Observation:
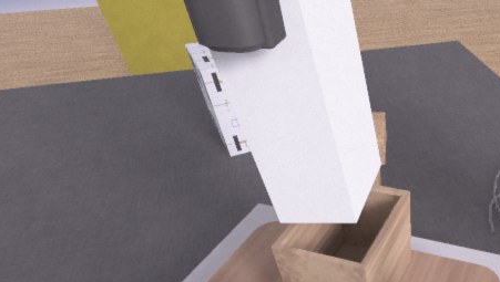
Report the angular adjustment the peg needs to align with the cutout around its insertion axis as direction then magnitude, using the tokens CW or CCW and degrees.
CW 9
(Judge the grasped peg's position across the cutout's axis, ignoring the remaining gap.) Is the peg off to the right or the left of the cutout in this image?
The left
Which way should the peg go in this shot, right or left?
It should go right.
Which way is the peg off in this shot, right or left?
It's off to the left.
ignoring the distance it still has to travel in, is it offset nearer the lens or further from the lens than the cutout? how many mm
further from the lens, 1.6 mm
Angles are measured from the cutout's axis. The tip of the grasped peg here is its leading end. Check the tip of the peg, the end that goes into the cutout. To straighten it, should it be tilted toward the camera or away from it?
Away from it
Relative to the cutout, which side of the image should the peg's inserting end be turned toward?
Left
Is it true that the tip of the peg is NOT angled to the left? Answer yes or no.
yes
